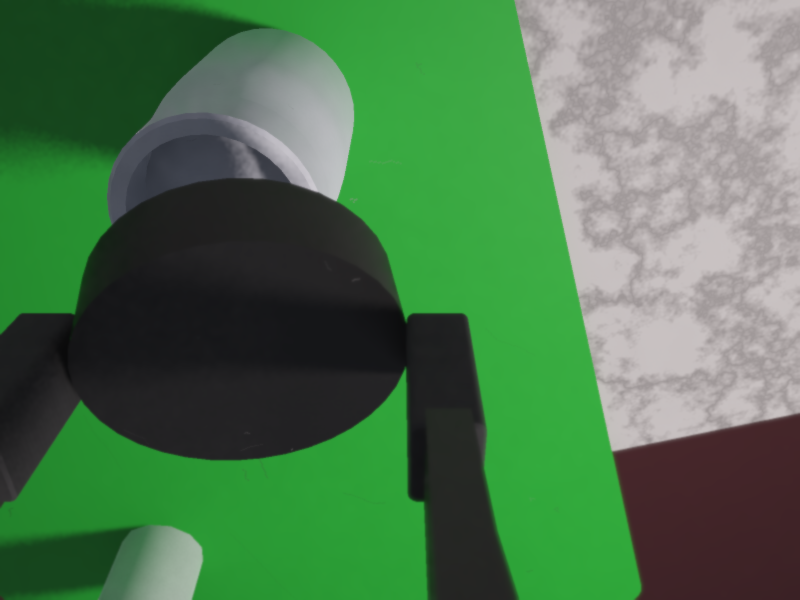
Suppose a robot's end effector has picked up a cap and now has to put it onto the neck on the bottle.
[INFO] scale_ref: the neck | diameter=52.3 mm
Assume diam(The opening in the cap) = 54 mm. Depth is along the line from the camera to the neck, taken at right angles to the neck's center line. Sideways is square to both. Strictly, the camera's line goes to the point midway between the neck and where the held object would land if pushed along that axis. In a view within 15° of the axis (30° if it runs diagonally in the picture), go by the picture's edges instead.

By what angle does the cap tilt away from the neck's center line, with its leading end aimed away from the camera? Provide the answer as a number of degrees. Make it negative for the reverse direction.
-6.3

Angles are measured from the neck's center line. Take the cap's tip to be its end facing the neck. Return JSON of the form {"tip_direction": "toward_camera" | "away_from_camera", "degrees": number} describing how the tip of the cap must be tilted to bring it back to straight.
{"tip_direction": "away_from_camera", "degrees": 6.3}

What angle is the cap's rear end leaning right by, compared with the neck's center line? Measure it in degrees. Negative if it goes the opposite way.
16.1

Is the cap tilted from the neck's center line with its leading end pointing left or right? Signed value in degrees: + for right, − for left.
-16.1

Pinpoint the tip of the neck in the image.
(215,220)

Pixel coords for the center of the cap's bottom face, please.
(245,302)

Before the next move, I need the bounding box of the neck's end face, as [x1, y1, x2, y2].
[110, 119, 318, 307]

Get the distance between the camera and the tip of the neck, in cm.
17.0 cm

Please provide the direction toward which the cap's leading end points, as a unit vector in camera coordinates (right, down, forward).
[-0.19, -0.70, 0.69]

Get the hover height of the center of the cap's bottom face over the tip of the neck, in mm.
37.0 mm

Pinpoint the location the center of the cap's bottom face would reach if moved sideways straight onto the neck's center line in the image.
(171,302)

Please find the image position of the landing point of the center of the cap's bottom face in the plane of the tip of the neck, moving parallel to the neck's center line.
(275,221)
